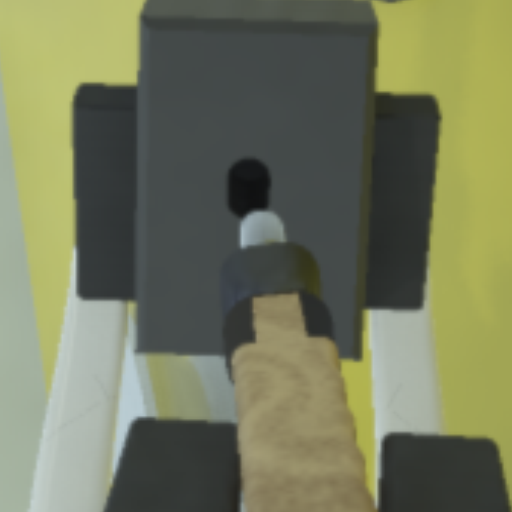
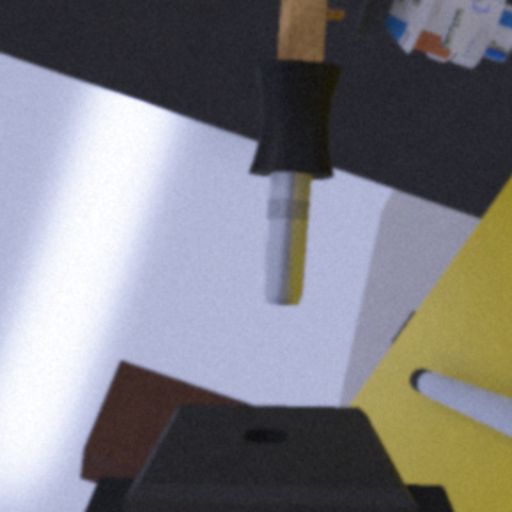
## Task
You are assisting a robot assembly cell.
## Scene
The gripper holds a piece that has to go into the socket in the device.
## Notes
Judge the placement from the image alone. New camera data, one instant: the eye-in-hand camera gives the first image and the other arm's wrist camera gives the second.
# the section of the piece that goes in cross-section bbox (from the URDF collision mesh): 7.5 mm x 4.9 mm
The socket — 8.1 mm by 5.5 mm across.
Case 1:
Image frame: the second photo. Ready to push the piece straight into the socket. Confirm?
No. Swing the piece's back end 3.4° to the left, pivoting on its leading end. Turn it 6.9° clockwise, as seen from its back end. Shift the piece 1.8 mm to the left. Then push it straight in.
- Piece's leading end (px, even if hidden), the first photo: (262, 238)
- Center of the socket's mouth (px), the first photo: (248, 188)
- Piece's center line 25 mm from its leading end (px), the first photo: (276, 328)
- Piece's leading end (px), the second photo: (281, 303)
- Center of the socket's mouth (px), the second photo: (265, 435)
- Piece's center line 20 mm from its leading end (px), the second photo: (292, 143)
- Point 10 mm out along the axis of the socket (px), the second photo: (266, 358)
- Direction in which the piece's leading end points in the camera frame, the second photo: [-0.07, 0.99, 0.08]
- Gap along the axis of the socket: 17.1 mm
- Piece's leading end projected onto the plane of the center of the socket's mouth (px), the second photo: (279, 436)
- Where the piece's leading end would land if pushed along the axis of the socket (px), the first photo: (262, 190)
